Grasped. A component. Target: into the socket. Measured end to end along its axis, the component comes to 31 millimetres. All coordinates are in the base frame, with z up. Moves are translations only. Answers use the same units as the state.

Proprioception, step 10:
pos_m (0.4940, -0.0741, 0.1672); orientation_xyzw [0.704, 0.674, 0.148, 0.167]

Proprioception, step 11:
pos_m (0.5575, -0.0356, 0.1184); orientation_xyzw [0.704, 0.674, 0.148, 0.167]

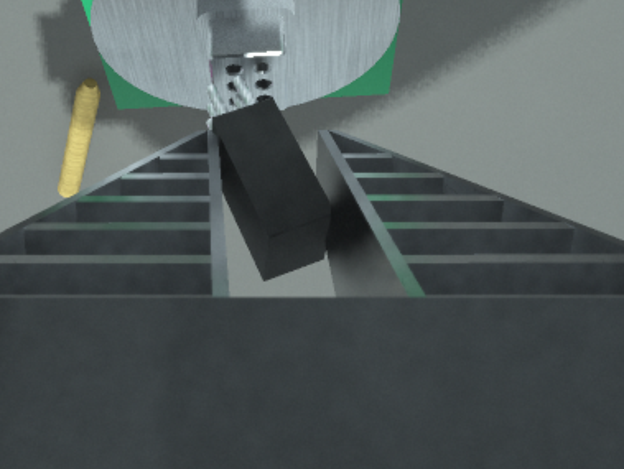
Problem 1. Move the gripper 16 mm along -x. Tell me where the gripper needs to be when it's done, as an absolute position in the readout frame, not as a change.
(0.5415, -0.0356, 0.1184)
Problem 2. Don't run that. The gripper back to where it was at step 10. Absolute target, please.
(0.4940, -0.0741, 0.1672)
